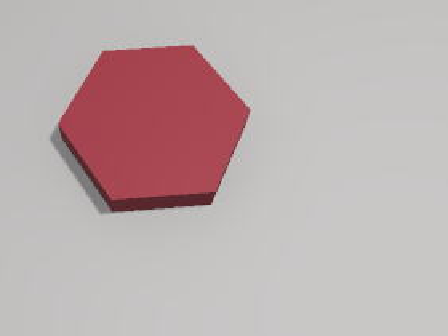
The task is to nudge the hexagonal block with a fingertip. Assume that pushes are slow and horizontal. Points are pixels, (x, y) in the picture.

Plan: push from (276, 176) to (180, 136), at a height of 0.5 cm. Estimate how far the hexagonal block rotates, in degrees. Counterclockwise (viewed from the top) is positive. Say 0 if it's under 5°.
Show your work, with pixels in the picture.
In the picture, it goes mostly left.
The center of mass is at (154, 124).
The push's line passes through the center of mass.
Pushing left, through the center of mass, slides it with almost no turn.
Answer: 0
